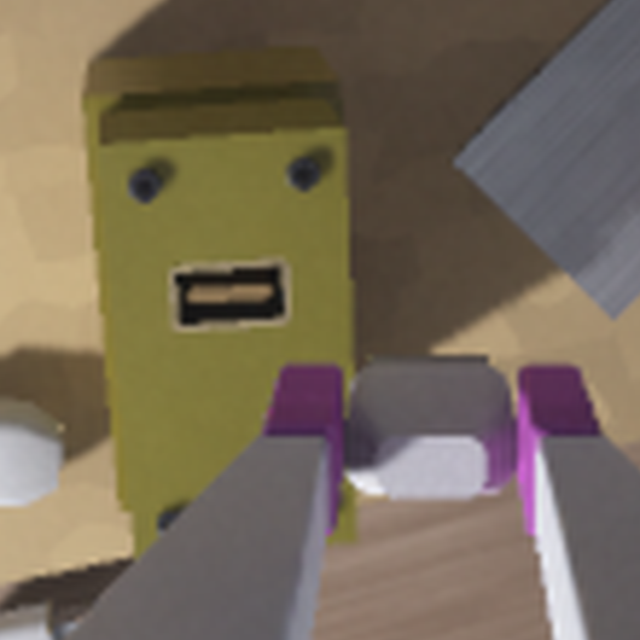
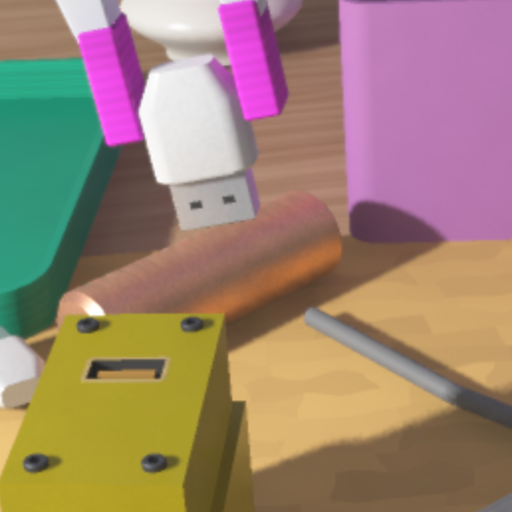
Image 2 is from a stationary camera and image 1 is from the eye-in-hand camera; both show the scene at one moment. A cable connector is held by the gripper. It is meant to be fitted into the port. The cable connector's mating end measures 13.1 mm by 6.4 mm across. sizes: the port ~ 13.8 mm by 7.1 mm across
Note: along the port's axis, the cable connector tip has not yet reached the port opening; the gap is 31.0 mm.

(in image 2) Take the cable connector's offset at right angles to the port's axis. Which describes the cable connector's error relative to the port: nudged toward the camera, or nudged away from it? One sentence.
It's nudged toward the camera.
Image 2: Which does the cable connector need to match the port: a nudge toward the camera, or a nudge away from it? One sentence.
It needs a nudge away from the camera.
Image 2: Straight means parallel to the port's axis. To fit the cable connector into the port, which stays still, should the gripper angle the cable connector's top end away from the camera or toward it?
Angle the top end 6.3 degrees toward the camera.
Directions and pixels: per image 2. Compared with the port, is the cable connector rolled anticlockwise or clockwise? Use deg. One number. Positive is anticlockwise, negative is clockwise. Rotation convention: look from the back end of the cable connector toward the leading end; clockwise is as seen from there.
-1.3
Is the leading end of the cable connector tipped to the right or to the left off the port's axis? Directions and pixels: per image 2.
right
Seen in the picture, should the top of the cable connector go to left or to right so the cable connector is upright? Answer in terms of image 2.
right
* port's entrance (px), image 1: (230, 295)
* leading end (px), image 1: (429, 383)
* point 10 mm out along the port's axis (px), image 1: (235, 320)
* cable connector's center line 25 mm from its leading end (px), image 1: (430, 457)
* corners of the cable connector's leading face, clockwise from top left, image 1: (370, 355), (488, 355), (487, 410), (371, 410)
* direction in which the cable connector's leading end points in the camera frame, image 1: [0.10, -0.31, 0.95]
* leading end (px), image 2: (221, 218)
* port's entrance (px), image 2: (126, 369)
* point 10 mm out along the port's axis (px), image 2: (120, 321)
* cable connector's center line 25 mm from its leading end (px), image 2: (185, 80)
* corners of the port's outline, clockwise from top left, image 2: (92, 359), (166, 359), (160, 379), (85, 379)
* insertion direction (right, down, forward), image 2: [0.06, 0.87, 0.49]
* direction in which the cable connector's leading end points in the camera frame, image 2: [0.22, 0.89, 0.40]
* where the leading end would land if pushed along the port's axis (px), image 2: (234, 374)
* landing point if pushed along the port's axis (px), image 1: (386, 298)
